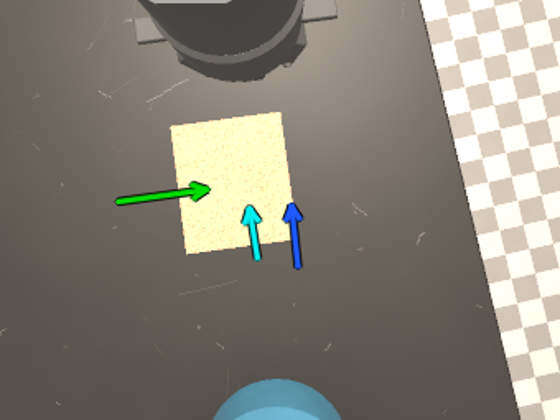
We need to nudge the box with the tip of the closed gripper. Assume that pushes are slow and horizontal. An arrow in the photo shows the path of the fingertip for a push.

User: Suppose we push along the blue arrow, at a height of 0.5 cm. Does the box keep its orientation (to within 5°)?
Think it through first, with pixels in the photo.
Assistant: The push goes from [298, 266] to [291, 206].
In the photo, it goes mostly up.
The center of mass is at [239, 180]. Projected to the push's height, it's at [243, 178].
The push's line passes right of the center of mass.
Pushing up, right of the center of mass, turns it counterclockwise.
Answer: No.
